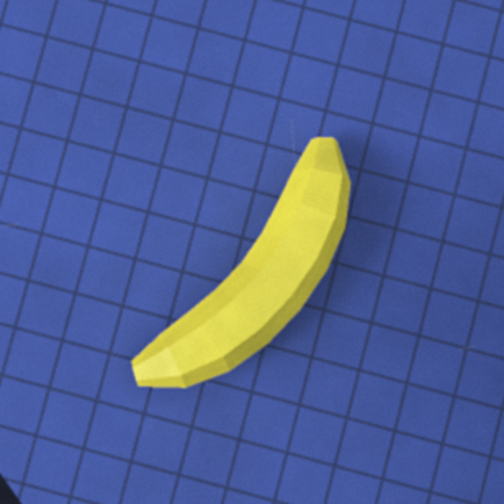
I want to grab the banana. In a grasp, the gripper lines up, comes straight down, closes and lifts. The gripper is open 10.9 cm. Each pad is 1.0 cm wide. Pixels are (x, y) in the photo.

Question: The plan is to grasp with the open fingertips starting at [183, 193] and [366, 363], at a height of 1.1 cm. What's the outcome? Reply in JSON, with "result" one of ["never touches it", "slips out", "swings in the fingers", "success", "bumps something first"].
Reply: {"result": "success"}
